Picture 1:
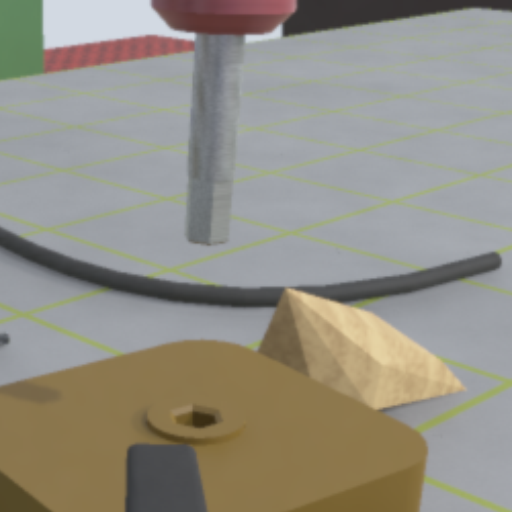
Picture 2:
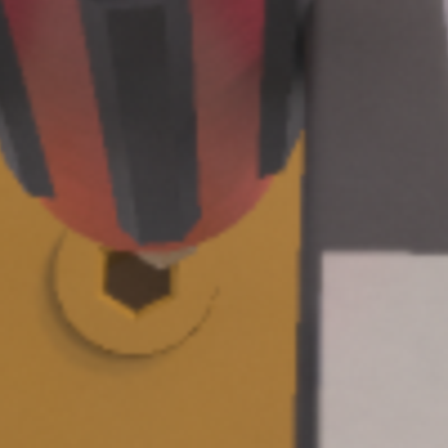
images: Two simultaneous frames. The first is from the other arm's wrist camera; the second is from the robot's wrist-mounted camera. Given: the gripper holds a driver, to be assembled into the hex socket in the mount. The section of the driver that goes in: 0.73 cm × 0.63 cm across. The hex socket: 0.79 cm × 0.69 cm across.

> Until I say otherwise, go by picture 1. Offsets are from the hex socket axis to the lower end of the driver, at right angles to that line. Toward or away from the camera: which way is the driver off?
Toward the camera
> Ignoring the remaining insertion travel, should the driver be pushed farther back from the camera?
Yes.
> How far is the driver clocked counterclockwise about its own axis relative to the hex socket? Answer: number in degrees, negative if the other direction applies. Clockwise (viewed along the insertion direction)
0.0
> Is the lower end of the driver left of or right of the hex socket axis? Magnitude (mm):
Right, 0.3 mm
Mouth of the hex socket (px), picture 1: (196, 416)
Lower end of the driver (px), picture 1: (206, 240)
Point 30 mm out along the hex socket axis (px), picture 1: (203, 246)
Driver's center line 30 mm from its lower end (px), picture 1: (220, 38)
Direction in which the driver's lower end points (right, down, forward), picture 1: [-0.03, 0.91, 0.42]
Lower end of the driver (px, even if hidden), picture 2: (163, 231)
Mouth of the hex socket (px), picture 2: (136, 273)
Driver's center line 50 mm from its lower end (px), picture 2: (143, 50)
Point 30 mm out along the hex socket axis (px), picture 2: (127, 210)
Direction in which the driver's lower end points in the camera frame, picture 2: [-0.02, 0.36, 0.93]
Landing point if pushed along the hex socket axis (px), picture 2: (168, 296)
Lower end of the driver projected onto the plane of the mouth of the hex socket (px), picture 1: (197, 426)
